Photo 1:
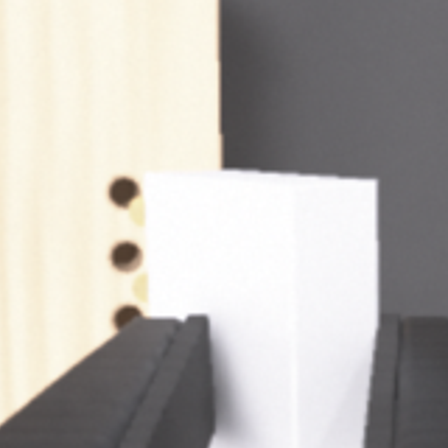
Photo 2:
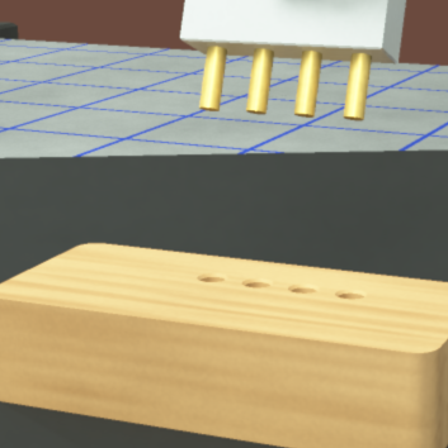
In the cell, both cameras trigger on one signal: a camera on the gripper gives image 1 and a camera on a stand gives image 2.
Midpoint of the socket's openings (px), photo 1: [128, 289]
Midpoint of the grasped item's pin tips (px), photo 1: [147, 324]
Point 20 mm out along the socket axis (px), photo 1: [141, 313]
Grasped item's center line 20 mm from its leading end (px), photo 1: [242, 350]
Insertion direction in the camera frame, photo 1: [-0.28, -0.18, 0.94]
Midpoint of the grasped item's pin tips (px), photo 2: [280, 113]
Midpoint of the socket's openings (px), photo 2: [280, 285]
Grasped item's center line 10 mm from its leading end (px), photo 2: [288, 50]
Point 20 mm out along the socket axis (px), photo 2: [280, 163]
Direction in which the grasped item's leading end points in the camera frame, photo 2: [-0.13, 0.99, -0.07]
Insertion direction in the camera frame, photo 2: [0.00, 0.96, 0.29]
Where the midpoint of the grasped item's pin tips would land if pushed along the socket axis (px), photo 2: [280, 285]
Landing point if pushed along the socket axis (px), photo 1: [128, 290]

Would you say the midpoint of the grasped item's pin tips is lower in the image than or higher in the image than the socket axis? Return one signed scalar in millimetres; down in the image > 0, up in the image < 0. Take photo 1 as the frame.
0

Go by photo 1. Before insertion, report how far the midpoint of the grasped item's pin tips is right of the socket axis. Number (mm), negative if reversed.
0

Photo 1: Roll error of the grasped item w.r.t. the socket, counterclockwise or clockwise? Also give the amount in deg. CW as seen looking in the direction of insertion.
1° counterclockwise

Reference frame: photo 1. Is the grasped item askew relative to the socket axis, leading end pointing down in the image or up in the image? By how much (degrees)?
0°

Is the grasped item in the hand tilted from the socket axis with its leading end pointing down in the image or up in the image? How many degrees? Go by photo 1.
0°

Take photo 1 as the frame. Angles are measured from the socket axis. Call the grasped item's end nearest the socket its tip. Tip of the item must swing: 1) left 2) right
2

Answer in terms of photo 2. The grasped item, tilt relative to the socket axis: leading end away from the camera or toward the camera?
Toward

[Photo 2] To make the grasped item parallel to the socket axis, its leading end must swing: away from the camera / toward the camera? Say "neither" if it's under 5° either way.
Away

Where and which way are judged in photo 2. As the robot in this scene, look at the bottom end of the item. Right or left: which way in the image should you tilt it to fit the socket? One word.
right

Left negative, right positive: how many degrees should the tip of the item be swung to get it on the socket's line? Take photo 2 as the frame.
8°
